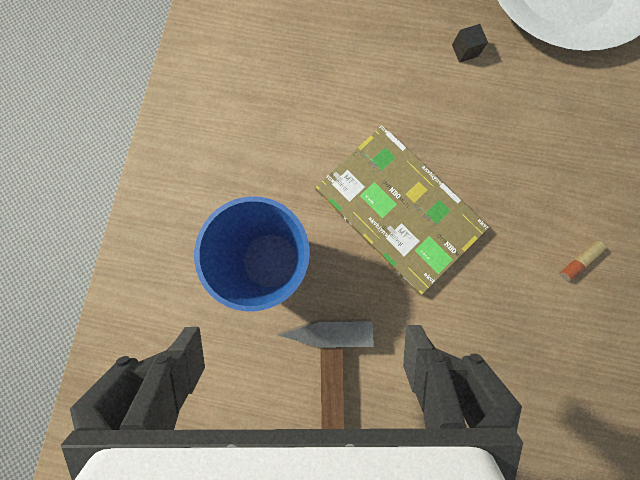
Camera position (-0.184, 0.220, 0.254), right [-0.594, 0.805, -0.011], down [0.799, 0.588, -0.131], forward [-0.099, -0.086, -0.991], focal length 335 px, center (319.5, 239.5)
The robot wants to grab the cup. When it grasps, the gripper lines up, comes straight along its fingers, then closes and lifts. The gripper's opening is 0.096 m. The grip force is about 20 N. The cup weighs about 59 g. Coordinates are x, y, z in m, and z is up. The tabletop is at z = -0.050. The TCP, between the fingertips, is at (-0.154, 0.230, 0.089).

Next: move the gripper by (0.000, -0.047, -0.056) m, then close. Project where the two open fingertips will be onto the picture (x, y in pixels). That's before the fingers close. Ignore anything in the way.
(178, 287) and (324, 286)

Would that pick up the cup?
No.

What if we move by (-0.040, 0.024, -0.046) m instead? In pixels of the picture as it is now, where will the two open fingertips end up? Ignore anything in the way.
(300, 303) and (455, 301)

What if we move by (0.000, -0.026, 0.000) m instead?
(161, 314) and (359, 312)

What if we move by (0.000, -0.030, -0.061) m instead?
(201, 303) and (345, 301)

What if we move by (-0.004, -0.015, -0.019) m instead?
(199, 317) and (377, 315)

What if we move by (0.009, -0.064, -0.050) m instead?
(144, 283) and (294, 282)

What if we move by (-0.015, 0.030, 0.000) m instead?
(272, 360) and (475, 359)

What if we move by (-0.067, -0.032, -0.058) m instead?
(258, 220) and (400, 218)

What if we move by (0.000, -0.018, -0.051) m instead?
(209, 314) and (361, 313)
